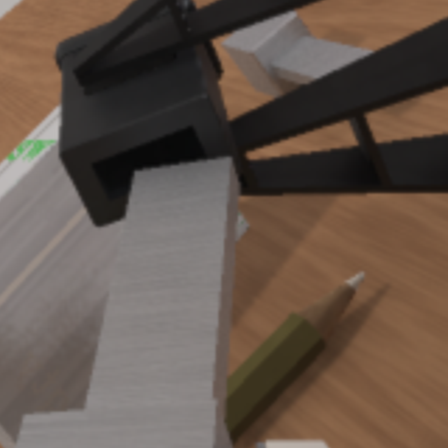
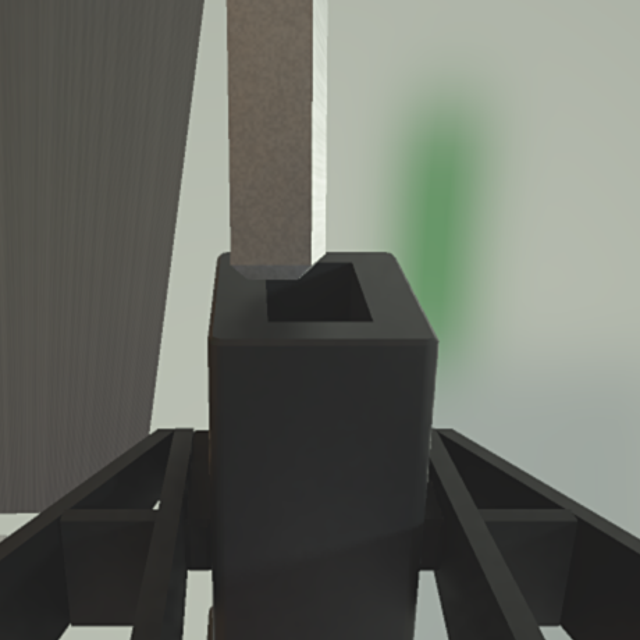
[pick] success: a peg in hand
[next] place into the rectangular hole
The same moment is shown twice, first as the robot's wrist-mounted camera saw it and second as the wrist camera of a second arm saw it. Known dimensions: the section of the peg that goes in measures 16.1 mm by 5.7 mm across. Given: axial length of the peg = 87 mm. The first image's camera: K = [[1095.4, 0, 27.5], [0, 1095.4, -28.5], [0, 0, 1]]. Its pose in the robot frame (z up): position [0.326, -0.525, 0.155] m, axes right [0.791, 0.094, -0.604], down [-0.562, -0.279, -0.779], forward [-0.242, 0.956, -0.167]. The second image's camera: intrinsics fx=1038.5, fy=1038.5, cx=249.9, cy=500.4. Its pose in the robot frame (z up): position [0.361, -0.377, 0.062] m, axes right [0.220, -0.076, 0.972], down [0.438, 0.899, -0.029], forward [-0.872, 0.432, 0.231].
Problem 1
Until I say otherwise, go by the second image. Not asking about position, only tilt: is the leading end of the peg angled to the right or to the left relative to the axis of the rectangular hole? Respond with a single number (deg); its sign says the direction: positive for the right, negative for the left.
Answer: 1
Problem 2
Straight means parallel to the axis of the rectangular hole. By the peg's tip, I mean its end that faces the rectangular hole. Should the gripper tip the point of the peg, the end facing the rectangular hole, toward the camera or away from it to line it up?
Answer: Away from it
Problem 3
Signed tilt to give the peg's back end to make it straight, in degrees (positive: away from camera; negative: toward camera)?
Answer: -11°
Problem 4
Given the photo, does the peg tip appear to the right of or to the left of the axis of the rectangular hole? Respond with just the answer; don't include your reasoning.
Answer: left
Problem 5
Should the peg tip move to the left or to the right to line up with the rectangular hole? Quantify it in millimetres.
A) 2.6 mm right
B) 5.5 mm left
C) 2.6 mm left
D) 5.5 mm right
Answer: A
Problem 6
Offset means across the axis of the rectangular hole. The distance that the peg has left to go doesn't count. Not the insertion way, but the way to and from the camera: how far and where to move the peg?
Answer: 5.4 mm farther from the camera
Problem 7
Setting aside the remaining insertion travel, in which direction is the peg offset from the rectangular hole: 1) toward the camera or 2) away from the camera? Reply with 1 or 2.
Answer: 1
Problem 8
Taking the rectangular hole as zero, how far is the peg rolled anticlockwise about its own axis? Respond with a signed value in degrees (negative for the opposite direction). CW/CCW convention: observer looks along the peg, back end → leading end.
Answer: -7
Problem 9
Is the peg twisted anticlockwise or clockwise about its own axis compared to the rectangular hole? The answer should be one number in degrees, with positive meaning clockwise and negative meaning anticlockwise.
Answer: 7
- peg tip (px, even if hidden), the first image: (187, 174)
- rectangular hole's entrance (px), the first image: (150, 163)
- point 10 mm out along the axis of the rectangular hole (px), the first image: (154, 195)
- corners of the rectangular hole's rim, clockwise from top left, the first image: (90, 163), (192, 124), (210, 163), (109, 201)
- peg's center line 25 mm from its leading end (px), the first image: (173, 273)
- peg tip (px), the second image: (282, 273)
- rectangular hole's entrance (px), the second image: (314, 289)
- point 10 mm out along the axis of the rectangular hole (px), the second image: (317, 163)
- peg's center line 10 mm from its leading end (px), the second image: (282, 135)
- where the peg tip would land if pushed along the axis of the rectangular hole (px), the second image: (281, 307)
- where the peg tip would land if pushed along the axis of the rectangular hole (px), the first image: (186, 166)
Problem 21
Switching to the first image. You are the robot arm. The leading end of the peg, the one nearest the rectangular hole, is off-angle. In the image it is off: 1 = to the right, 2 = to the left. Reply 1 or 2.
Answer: 1
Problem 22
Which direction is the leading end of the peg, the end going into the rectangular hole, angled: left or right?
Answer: right
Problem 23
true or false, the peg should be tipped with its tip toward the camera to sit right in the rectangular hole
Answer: false
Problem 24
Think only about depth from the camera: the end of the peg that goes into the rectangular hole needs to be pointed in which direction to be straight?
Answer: Away from the camera
